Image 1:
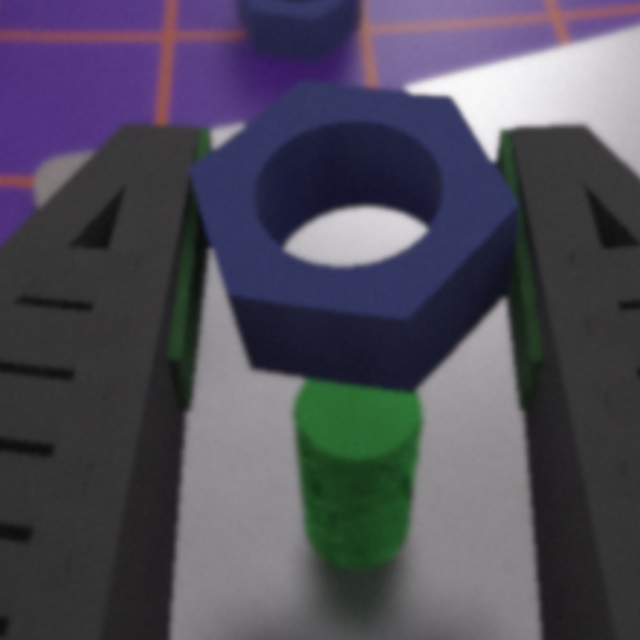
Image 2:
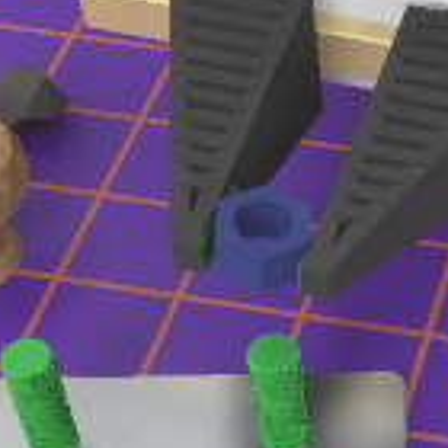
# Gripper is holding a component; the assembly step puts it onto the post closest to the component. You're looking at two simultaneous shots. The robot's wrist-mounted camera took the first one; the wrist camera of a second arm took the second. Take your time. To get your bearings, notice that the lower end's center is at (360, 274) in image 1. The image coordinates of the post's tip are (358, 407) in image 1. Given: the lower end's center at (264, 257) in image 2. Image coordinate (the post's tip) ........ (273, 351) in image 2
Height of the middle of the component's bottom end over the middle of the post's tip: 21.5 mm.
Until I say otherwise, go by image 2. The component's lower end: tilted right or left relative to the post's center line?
Left
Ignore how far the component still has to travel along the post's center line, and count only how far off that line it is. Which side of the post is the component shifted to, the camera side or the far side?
The far side, 1.9 mm.
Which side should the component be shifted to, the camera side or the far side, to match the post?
The camera side, 1.9 mm.
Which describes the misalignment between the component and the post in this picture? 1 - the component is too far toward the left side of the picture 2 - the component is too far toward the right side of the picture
2
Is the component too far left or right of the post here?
right
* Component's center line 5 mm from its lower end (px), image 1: (353, 226)
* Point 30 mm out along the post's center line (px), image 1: (361, 158)
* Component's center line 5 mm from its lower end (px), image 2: (263, 236)
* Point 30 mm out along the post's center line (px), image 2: (254, 228)
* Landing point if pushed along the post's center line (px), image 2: (277, 343)
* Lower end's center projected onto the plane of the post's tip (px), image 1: (358, 431)
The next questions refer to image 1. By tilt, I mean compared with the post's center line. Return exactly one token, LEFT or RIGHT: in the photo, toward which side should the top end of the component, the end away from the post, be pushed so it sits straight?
RIGHT
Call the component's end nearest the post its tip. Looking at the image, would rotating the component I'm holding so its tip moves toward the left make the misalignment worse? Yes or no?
No
